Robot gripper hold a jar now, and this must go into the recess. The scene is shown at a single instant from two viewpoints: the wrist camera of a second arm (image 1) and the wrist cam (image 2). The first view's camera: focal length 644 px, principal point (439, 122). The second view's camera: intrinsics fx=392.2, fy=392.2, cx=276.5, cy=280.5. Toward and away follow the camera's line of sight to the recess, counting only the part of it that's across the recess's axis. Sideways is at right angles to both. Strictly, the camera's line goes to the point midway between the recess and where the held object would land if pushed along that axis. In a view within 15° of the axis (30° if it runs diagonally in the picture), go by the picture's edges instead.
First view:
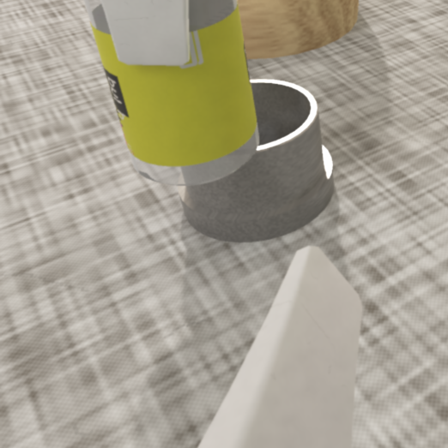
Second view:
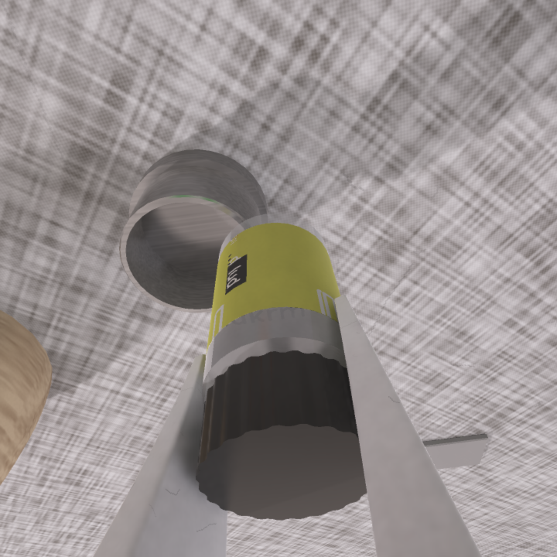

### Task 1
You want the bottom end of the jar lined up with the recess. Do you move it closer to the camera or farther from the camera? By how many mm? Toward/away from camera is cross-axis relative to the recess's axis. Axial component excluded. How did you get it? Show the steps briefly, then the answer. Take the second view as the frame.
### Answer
The second view: leading end at (273, 258), recess at (192, 261)
The first view: leading end at (198, 154), recess at (245, 113)
Let g be the gap along the axis, d the offset away from the second view's camera, and s the offset to the right in the second view
s ≈ 20.5 mm
In the second view it looks -5.1 mm out along the axis: 0.58 g + 0.81 d - 0.14 s = -5.1
In the first view it looks -7.5 mm out along the axis: 0.86 g + 0.35 d - 0.36 s = -7.5
Solving: g = 1.4 mm, d = -3.7 mm
So: farther, 3.7 mm
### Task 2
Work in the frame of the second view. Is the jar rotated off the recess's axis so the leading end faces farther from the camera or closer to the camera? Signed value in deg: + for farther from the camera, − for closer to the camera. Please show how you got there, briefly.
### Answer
Leading end at (273, 258)
50 mm back along its center line: (287, 438)
If it were straight, that would be at (286, 440)
The difference has a component of 2.5 px closer to the camera
At about 3.76 px/mm, that's 2.5 / 3.76 = 0.7 mm
Its back end leans asin(0.7 / 50) = 1° that way, so its leading end points farther from the camera
So: 1
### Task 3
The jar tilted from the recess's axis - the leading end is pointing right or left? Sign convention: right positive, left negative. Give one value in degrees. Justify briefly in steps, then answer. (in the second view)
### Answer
Leading end at (273, 258)
50 mm back along its center line: (287, 438)
If it were straight, that would be at (286, 440)
The difference has a component of 0.5 px left
At about 6.49 px/mm, that's 0.5 / 6.49 = 0.1 mm
Its back end leans asin(0.1 / 50) = 0° that way
So: 0
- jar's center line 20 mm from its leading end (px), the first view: (181, 76)
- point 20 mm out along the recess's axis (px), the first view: (232, 41)
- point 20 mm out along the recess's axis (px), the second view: (180, 313)
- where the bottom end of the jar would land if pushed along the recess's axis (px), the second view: (273, 255)
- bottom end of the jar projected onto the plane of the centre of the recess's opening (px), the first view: (200, 159)
